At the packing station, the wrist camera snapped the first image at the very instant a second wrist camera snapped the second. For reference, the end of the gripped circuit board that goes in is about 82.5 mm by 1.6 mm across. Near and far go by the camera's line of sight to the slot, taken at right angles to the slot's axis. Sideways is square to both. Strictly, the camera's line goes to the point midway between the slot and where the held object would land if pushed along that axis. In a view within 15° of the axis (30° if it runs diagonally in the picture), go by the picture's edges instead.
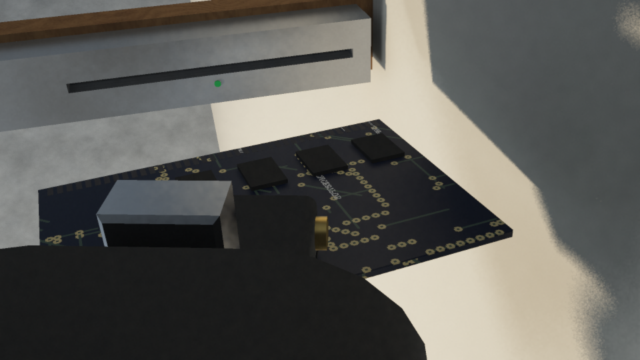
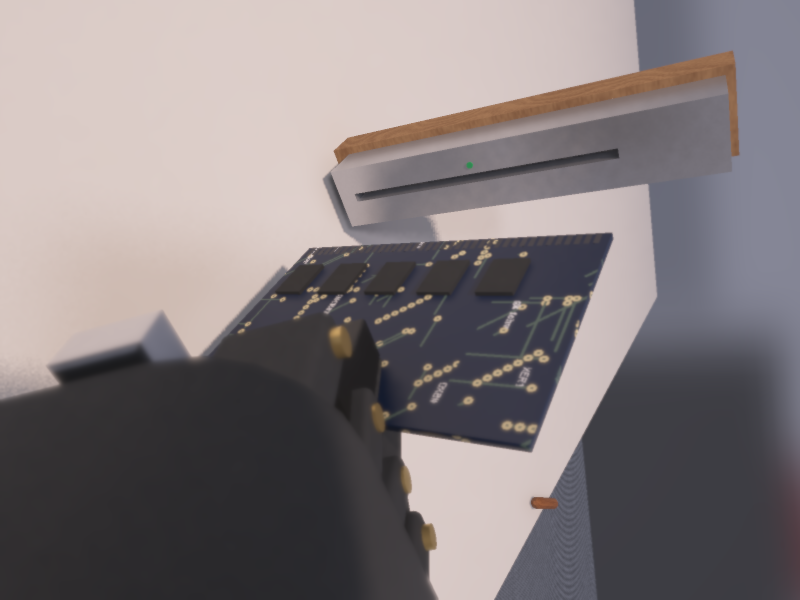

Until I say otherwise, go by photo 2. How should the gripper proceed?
Swing the gripped circuit board's tail end 3° right and 7° to the near side, pivoting on its leading end. Shift the gripped circuit board 1.1 mm left and 5.0 mm to the far side. Then guide it straight in.

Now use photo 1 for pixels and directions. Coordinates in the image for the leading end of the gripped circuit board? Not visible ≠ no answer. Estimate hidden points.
(221, 154)

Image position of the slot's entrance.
(215, 70)

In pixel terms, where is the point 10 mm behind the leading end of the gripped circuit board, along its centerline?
(232, 172)

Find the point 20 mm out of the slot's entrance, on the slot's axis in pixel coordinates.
(224, 97)

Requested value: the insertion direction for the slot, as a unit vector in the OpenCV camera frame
[-0.24, -0.51, 0.82]

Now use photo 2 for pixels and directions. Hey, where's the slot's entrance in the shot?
(473, 177)

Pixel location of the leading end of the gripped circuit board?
(438, 243)

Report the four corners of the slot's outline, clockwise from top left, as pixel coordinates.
(356, 193), (615, 148), (616, 158), (359, 201)

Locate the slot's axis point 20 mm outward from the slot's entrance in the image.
(455, 208)

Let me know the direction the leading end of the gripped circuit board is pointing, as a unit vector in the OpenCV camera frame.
[0.45, -0.63, 0.64]

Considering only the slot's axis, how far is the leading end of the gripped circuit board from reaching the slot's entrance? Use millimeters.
45.7 mm

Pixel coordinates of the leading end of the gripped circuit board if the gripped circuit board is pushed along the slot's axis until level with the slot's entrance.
(484, 166)

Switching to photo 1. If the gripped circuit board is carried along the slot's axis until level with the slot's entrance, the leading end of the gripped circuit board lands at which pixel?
(202, 81)
